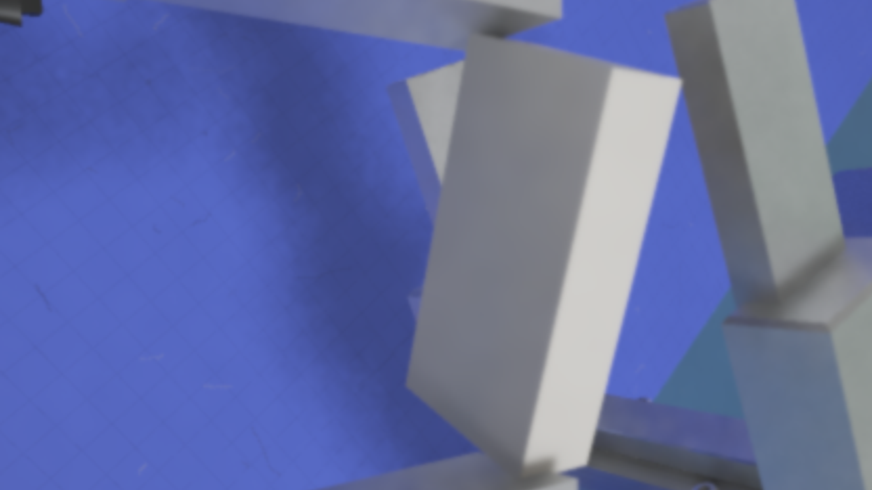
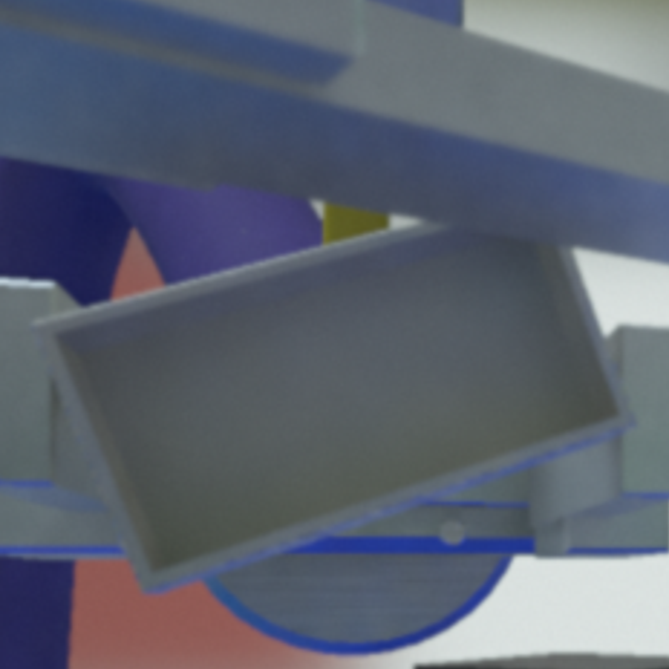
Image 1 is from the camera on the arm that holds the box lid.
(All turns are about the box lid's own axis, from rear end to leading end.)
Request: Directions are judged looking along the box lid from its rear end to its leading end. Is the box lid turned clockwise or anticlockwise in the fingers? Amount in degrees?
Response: clockwise, 20.5°
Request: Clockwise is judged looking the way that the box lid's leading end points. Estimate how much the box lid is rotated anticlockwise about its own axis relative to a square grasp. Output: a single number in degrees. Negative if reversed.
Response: -20.5
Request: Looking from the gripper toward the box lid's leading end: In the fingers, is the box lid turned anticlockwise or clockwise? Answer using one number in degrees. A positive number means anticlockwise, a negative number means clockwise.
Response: -20.5
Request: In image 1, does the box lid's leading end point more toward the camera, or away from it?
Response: away
